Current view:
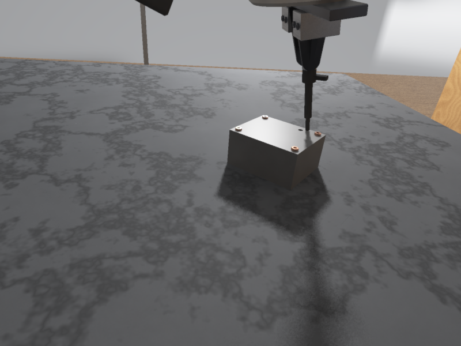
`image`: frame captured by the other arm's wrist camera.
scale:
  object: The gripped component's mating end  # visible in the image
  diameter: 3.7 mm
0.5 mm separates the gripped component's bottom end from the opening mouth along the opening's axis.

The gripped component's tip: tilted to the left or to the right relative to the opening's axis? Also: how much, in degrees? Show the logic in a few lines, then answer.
Tip at (307,129)
30 mm back along its center line: (308,97)
If it were straight, that would be at (314,96)
The difference has a component of 5.7 px to the left
At about 1.22 px/mm, that's 5.7 / 1.22 = 4.7 mm
Its top leans asin(4.7 / 30) = 9° that way, so its tip points to the right
Answer: 9° right

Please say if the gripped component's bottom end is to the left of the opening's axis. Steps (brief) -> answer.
Tip at (307,129), opening at (300,130)
Gap along the axis ≈ 0.5 mm
Pushed straight in, it lands at (307,130)
Its miss has a component of 6.7 px to the right
Scale that way ≈ 1.15 px/mm
Offset = 6.7 / 1.15 = 5.8 mm
Answer: no

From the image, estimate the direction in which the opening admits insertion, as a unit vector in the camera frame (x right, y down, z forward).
[-0.07, 0.86, 0.50]

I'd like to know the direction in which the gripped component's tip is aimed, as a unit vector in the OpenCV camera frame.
[0.11, 0.81, 0.57]

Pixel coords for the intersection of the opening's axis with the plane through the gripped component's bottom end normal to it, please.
(300,129)
